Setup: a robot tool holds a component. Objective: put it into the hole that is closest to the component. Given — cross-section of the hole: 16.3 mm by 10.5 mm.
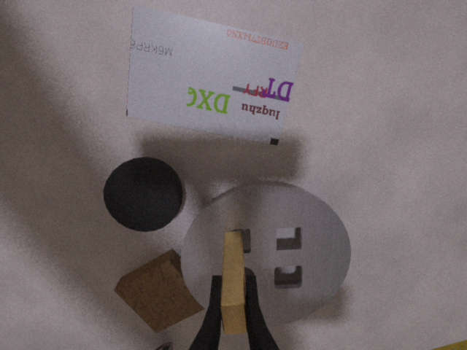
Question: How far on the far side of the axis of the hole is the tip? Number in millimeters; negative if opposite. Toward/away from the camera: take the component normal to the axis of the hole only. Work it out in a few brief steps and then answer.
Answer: Tip at (234, 243), hole at (241, 241)
Gap along the axis ≈ 0.2 mm
Pushed straight in, it lands at (234, 242)
Its miss has a component of 1.0 px farther from the camera
Scale that way ≈ 1.5 px/mm
Offset = 1.0 / 1.5 = 0.7 mm
=> 0.7

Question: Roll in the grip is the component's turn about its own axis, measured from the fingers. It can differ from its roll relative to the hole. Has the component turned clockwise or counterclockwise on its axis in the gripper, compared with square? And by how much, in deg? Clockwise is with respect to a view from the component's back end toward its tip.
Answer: 6° counterclockwise

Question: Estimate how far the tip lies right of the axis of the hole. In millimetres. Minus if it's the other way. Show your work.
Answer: Tip at (234, 243), hole at (241, 241)
Gap along the axis ≈ 0.2 mm
Pushed straight in, it lands at (234, 242)
Its miss has a component of 7.4 px left
Scale that way ≈ 1.75 px/mm
Offset = 7.4 / 1.75 = 4.2 mm
=> -4.2
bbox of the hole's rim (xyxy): [231, 228, 250, 253]
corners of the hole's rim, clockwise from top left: (231, 229), (250, 228), (250, 253), (232, 253)
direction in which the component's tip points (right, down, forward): [0.00, -0.35, 0.94]
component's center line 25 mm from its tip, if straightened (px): (235, 273)
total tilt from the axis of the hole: 1°
